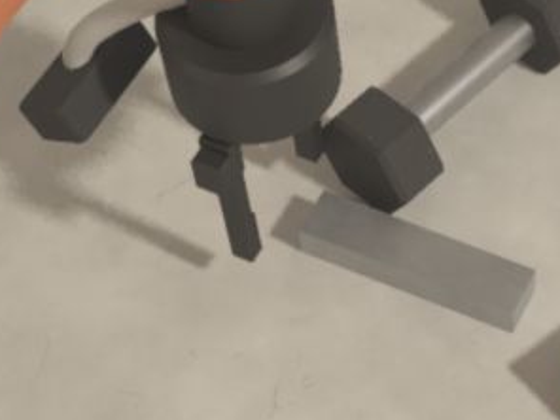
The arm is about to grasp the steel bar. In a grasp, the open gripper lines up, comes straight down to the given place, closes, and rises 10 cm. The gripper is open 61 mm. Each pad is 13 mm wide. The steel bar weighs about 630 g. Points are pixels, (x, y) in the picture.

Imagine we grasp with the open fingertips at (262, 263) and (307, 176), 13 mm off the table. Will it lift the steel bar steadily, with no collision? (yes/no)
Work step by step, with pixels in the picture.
Way in: clear.
Between the pads: nothing. They close 6 mm to the side of it.
Answer: no
